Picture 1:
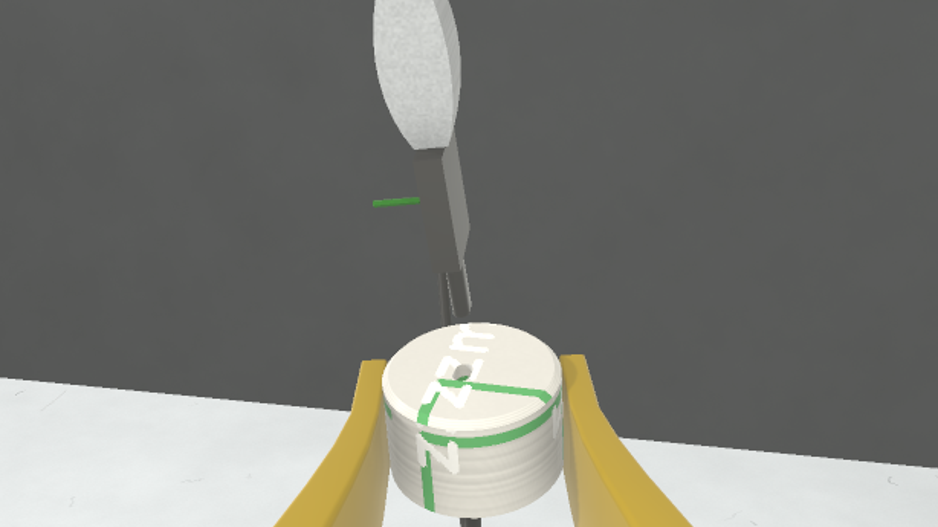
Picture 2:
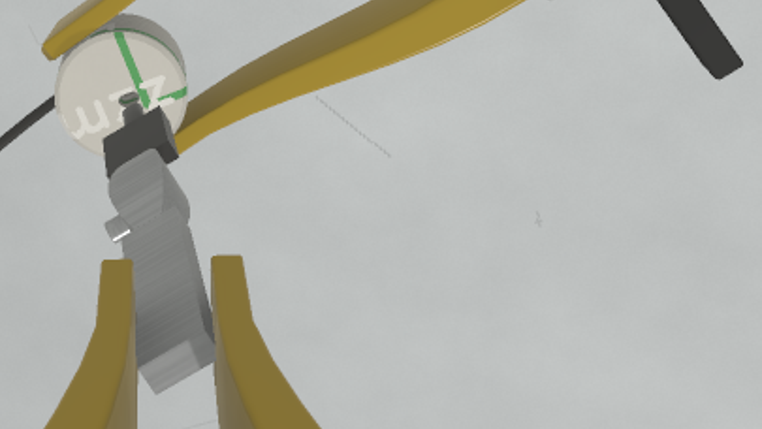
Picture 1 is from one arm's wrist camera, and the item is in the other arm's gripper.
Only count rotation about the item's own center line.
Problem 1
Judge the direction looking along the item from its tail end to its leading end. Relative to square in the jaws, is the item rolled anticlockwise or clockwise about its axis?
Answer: Anticlockwise

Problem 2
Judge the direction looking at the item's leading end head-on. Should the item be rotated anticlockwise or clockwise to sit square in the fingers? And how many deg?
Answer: Anticlockwise, 28.5°

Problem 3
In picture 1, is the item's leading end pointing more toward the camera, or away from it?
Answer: Away
